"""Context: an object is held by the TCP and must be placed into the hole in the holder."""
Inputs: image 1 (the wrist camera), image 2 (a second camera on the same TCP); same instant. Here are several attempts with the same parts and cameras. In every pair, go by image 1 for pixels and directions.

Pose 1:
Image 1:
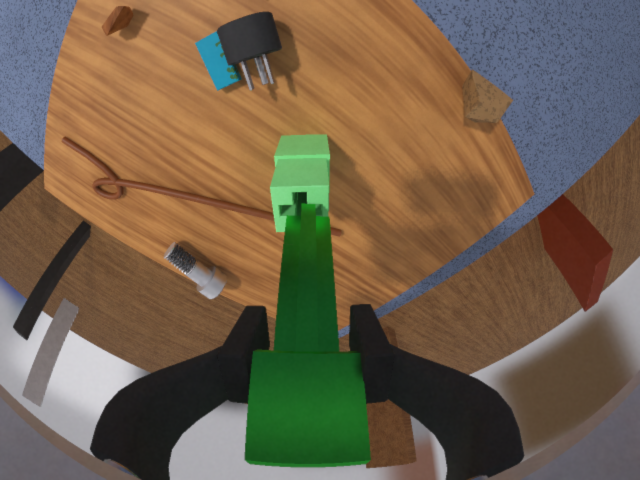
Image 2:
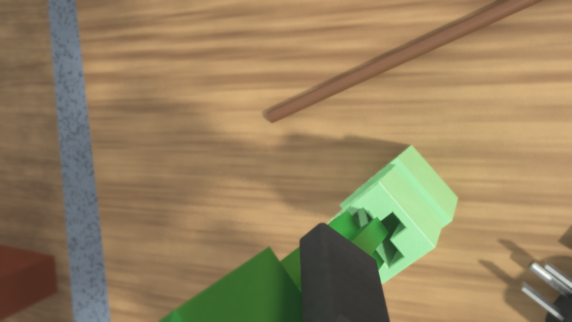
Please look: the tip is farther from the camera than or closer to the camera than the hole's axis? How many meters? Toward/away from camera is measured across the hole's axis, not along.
0.0027 m farther
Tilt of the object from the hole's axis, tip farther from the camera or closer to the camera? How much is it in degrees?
2° closer
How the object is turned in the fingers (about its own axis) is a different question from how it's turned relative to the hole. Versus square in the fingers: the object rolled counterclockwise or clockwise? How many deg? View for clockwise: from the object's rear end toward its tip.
4° clockwise
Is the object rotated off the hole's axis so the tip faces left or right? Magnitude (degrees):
0°
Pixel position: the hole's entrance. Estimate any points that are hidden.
(300,210)
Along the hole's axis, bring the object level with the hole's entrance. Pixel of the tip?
(308,215)

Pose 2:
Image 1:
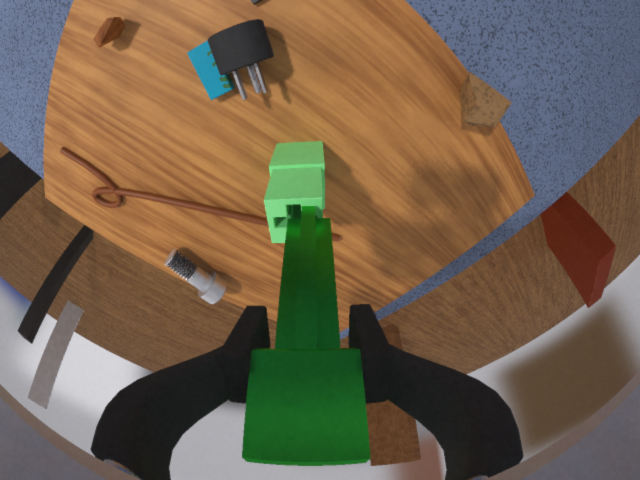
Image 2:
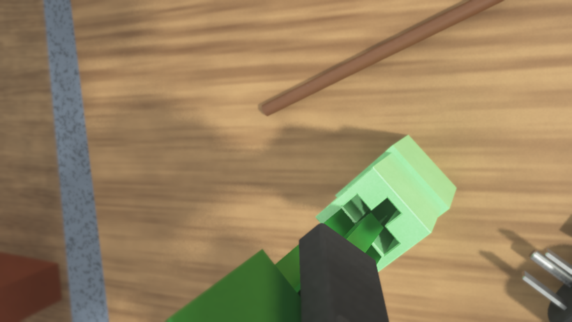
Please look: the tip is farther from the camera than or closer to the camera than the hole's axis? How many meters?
0.0007 m closer
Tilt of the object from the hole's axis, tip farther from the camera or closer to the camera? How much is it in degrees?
0°
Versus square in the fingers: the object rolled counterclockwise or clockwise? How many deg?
0°
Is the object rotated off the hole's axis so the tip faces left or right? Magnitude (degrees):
0°
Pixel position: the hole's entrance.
(295,222)
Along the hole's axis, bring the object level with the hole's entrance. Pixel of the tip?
(309,221)
